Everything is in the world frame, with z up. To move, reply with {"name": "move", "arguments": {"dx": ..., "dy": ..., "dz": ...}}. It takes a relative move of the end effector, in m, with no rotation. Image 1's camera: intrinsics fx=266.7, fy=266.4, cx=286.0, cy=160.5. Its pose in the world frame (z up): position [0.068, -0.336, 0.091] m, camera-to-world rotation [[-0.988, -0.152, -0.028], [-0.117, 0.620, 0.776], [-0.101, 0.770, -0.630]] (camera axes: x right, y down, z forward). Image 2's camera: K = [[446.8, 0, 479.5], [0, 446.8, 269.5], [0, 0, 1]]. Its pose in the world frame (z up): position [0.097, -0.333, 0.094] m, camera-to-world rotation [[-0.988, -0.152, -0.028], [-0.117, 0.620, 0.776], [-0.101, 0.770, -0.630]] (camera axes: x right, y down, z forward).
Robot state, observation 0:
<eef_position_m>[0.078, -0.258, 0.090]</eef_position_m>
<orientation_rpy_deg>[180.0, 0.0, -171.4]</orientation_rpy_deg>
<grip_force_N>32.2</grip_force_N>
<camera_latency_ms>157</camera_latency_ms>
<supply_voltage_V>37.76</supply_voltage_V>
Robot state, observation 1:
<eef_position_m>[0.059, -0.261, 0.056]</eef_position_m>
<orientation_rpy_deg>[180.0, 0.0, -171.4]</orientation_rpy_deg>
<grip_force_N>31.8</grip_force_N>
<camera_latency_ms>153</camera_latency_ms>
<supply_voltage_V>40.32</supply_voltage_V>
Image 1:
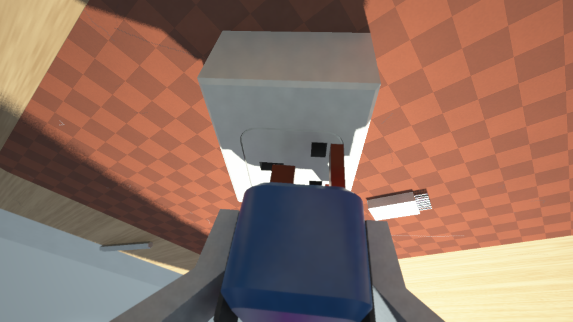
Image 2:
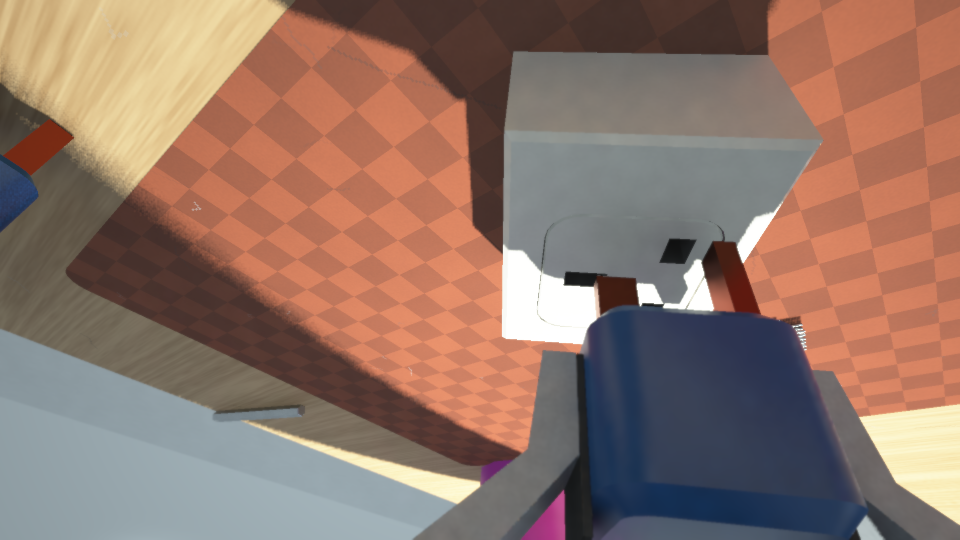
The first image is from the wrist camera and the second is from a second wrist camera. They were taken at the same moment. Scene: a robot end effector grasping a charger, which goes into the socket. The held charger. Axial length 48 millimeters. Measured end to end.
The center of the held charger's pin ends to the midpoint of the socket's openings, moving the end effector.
{"name": "move", "arguments": {"dx": 0.005, "dy": 0.005, "dz": -0.004}}
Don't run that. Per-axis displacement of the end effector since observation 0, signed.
[-0.019, -0.003, -0.034]
